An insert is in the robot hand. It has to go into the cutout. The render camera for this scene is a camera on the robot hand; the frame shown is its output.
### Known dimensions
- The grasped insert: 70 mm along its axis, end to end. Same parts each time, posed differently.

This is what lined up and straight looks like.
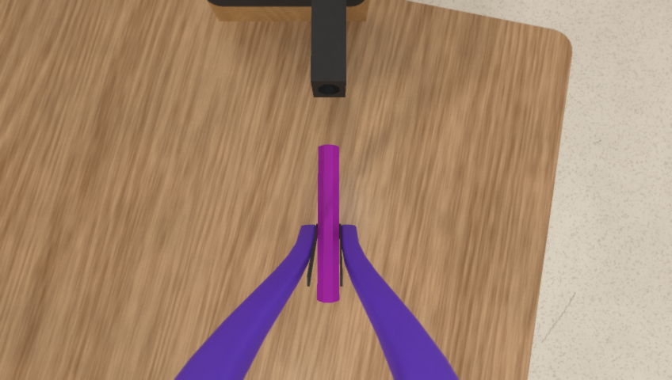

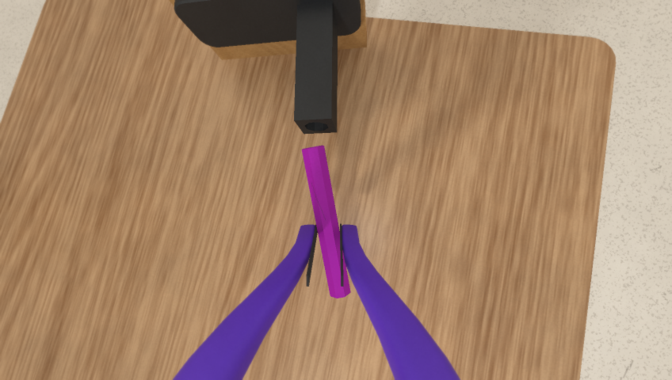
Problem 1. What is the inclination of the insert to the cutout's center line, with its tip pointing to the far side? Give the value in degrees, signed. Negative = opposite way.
-16.9
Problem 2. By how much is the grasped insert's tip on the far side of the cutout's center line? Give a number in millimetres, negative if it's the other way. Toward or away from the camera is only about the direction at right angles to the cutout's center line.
-2
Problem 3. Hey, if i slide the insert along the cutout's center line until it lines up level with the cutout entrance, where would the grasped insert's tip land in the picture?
x=313, y=124

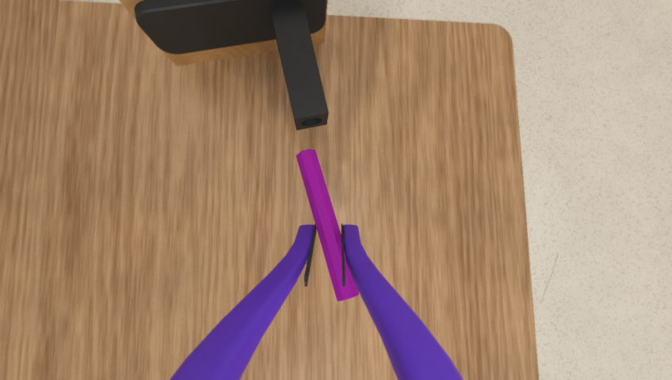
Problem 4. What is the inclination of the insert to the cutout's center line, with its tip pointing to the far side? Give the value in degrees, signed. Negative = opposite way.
10.3
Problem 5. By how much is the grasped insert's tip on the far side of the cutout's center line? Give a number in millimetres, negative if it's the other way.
1
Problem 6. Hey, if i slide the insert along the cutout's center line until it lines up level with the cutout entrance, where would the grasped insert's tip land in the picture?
x=299, y=125

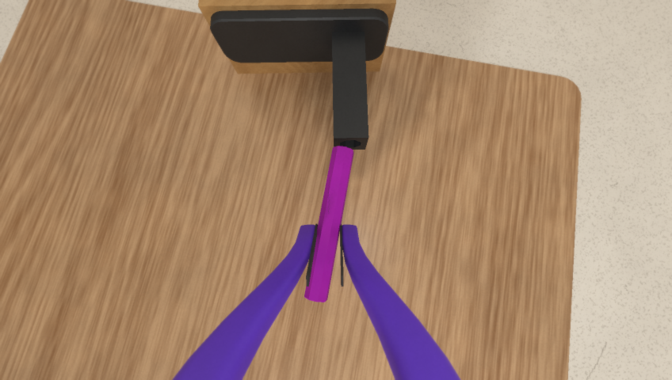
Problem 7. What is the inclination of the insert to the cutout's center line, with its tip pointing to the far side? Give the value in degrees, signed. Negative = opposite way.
-1.1
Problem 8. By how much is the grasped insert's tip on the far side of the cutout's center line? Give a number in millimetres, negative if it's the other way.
-3
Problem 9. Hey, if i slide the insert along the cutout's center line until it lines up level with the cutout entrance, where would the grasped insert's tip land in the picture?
x=343, y=142

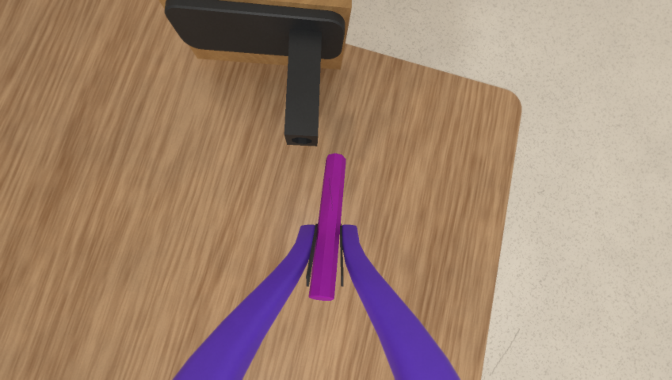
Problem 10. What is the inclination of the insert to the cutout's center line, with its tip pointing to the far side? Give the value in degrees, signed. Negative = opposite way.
20.7
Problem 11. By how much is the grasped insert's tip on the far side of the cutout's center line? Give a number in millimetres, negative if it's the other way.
3
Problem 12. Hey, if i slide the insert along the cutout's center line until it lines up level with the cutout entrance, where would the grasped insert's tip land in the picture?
x=336, y=144

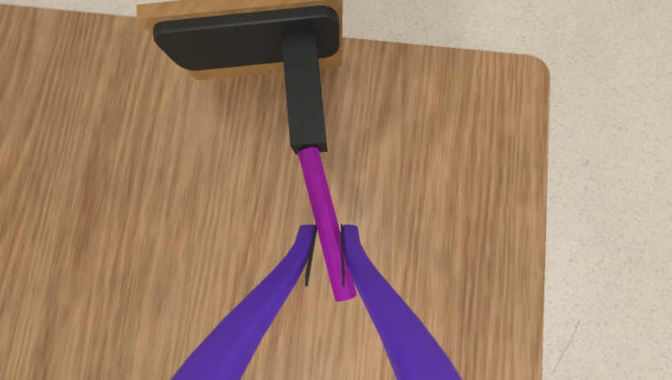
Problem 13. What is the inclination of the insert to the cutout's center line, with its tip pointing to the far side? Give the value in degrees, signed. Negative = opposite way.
2.2
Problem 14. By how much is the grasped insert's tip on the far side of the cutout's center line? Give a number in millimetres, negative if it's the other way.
-1
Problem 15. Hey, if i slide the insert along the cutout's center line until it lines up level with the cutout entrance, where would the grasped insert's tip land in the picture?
x=307, y=148
